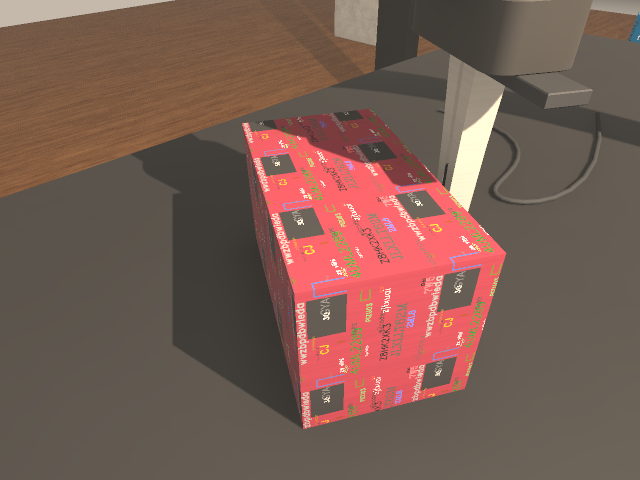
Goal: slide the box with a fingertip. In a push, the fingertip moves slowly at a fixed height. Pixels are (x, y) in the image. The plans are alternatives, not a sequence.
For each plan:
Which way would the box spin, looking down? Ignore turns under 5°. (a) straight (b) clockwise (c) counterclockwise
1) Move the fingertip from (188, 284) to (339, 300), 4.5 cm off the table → c
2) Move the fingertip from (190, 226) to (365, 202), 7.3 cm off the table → a
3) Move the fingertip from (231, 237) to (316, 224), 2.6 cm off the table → b
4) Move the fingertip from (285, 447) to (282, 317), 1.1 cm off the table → a
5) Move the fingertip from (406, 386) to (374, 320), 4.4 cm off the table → a
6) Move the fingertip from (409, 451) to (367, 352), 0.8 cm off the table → a
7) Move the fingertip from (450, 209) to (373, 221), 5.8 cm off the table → a
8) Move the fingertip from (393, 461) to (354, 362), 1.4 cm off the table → a
